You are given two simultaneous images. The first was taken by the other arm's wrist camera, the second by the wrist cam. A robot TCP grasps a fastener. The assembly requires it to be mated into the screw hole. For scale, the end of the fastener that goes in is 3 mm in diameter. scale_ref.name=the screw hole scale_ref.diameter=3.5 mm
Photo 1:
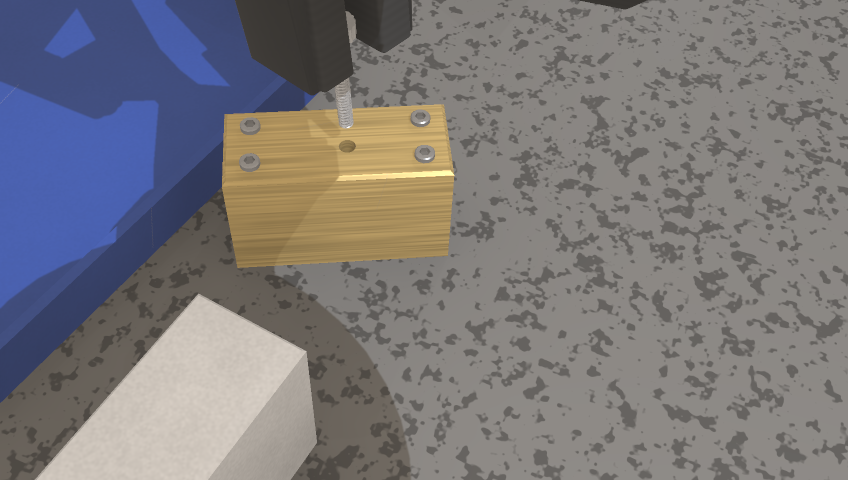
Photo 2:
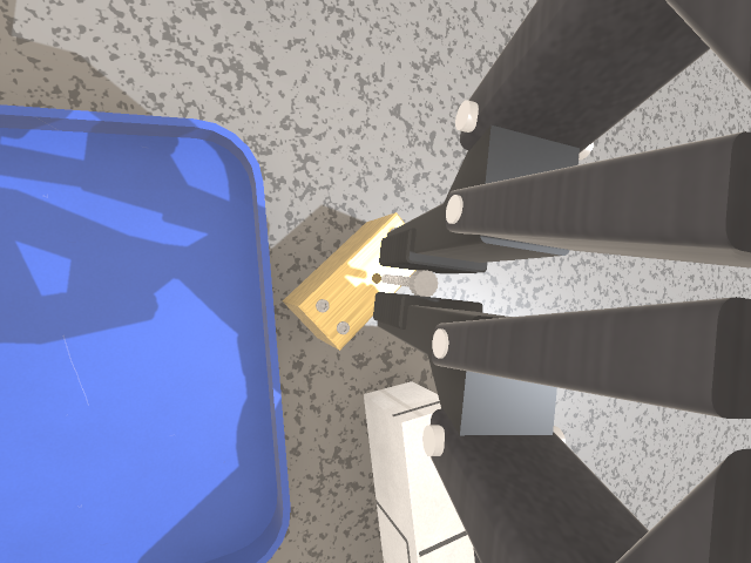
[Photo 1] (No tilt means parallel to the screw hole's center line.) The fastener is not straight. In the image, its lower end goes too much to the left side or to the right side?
right
